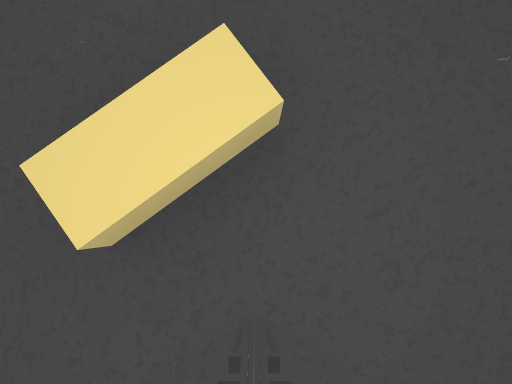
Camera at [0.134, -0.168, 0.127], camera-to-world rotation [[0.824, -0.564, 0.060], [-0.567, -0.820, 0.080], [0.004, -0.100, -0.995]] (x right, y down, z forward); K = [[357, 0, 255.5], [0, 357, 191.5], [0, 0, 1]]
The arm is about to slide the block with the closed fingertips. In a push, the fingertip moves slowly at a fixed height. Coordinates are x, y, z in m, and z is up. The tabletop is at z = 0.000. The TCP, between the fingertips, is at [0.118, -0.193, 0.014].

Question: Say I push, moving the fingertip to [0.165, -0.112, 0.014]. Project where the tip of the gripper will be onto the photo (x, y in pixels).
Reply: [234, 34]

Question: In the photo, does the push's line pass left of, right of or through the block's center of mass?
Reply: Right of it

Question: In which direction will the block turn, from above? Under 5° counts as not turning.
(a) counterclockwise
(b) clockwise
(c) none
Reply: a
